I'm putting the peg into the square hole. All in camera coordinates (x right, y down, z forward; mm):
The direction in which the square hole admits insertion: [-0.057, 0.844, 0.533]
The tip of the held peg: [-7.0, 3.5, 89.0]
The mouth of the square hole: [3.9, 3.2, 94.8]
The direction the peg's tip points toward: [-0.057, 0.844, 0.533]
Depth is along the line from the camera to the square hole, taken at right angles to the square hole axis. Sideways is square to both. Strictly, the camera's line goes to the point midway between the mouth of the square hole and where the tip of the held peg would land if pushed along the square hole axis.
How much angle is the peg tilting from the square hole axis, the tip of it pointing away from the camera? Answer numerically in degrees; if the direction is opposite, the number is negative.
0

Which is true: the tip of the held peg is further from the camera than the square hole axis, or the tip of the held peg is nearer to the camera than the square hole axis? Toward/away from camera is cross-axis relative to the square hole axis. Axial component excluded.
nearer

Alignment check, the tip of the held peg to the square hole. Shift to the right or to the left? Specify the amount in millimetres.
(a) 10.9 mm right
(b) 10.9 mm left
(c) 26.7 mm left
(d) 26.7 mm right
a
